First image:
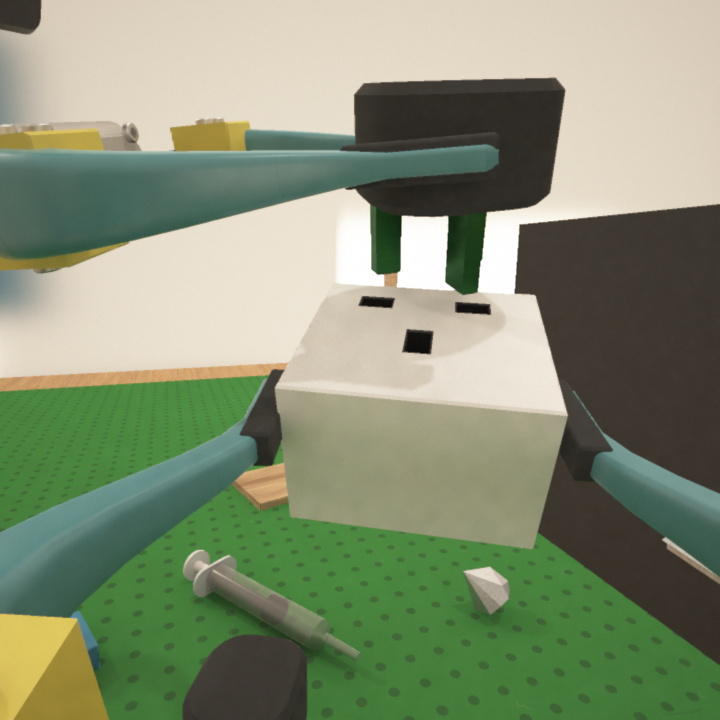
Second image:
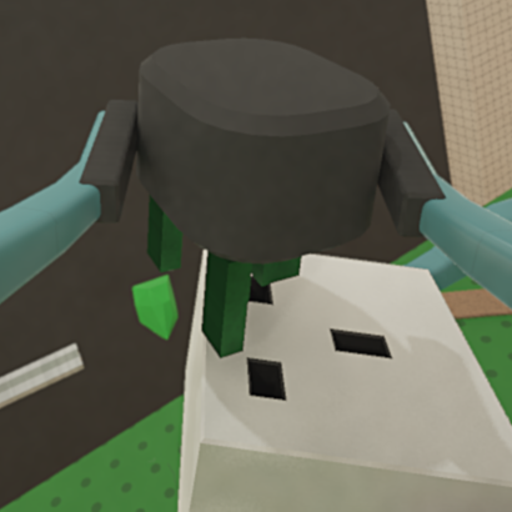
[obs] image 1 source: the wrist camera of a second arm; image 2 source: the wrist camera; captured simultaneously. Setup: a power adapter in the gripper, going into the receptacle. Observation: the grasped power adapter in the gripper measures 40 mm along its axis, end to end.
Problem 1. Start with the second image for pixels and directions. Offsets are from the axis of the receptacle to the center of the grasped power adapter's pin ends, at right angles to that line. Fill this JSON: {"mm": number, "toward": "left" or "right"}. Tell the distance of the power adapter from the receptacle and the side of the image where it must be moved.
{"mm": 14.5, "toward": "right"}

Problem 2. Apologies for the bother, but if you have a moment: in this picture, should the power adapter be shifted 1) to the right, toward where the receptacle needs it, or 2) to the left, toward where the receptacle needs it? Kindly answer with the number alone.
1

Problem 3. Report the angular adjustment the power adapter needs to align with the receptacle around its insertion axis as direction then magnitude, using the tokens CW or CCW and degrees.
CW 28.5

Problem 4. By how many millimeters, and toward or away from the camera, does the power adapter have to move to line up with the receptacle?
1.2 mm toward the camera.

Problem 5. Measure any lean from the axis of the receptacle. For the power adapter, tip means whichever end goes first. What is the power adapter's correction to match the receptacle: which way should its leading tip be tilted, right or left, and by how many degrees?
Left, 3.3 degrees

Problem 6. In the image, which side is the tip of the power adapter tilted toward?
Right

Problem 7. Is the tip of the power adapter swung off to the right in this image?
Yes.

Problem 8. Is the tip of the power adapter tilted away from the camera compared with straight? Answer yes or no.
yes

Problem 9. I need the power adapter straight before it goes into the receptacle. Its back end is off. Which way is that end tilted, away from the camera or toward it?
Toward the camera.
